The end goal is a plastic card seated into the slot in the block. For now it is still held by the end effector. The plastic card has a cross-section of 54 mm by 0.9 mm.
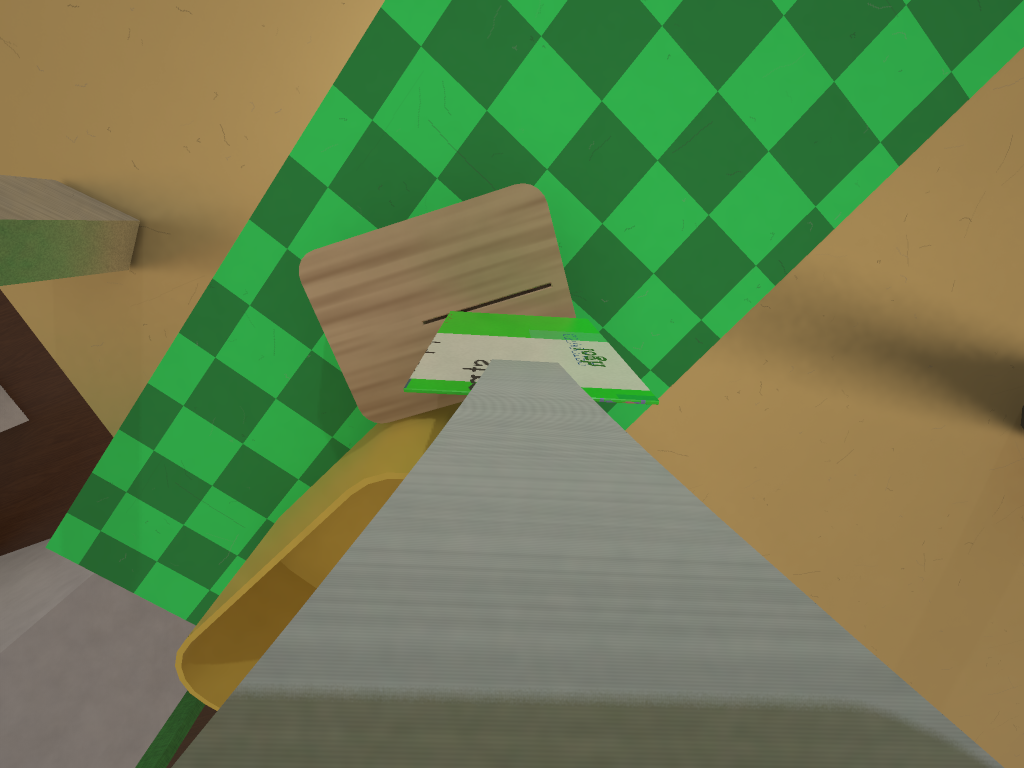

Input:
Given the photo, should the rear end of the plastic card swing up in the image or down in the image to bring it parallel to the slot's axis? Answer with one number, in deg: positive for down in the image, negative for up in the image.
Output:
0.0

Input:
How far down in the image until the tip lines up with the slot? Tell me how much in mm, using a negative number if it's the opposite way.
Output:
-3.4

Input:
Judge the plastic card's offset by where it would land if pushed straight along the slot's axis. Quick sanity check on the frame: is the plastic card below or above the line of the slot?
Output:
Below

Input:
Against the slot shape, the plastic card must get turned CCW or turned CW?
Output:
CCW

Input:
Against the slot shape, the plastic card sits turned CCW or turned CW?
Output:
CW
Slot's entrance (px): (486, 304)
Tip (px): (519, 315)
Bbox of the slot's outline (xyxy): [424, 284, 548, 324]
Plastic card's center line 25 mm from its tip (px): (521, 330)
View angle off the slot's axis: 10.1°
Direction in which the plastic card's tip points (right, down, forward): [-0.02, -0.34, 0.94]

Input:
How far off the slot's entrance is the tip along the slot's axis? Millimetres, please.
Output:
Unclear from nearly end-on: probably 0 to 19 mm. A side view would help.
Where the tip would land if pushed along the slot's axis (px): (518, 312)
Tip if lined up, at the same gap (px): (485, 307)
